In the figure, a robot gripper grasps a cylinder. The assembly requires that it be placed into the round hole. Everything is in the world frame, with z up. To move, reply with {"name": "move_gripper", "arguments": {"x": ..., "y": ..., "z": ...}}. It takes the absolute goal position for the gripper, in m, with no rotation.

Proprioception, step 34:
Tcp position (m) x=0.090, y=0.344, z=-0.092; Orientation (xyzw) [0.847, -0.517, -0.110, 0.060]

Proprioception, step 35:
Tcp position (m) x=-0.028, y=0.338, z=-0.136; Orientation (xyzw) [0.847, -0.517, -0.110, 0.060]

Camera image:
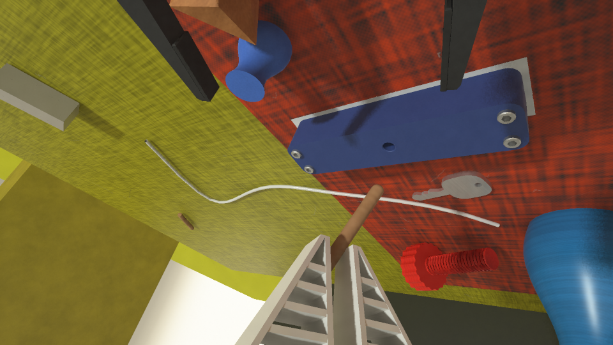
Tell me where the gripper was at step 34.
x=0.090, y=0.344, z=-0.092
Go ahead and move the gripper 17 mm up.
{"name": "move_gripper", "arguments": {"x": -0.028, "y": 0.338, "z": -0.119}}
